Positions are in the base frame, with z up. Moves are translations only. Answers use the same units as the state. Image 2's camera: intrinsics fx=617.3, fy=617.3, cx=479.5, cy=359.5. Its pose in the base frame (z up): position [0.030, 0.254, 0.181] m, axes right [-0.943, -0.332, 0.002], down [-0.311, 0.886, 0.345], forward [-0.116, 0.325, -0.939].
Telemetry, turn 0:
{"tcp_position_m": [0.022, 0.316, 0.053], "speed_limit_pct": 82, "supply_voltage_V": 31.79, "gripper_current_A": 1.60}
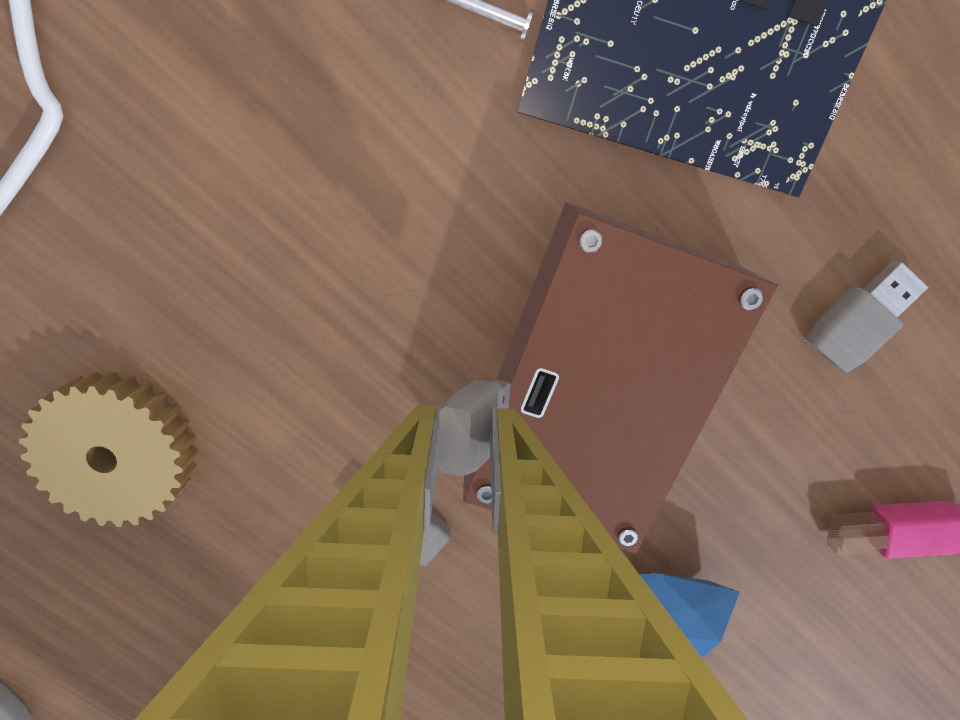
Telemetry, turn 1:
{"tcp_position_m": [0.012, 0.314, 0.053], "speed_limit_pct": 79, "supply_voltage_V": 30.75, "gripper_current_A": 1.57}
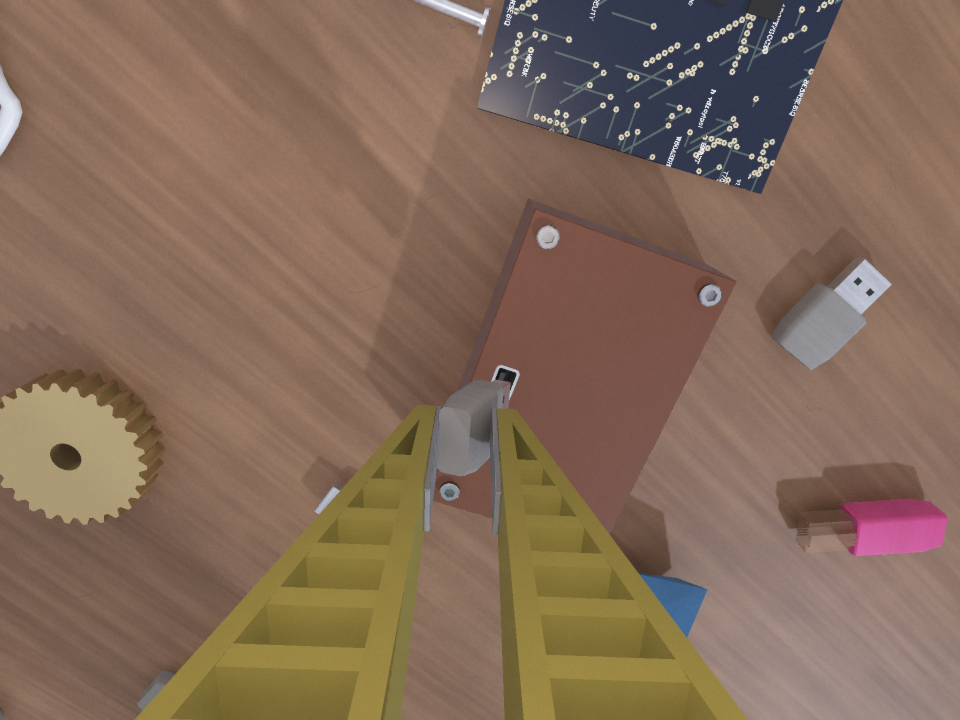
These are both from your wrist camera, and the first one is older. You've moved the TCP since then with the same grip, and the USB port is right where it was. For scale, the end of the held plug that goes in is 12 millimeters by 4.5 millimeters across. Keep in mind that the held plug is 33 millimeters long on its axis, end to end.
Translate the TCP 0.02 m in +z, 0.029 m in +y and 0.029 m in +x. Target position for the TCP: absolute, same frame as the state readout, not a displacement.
[0.041, 0.343, 0.073]
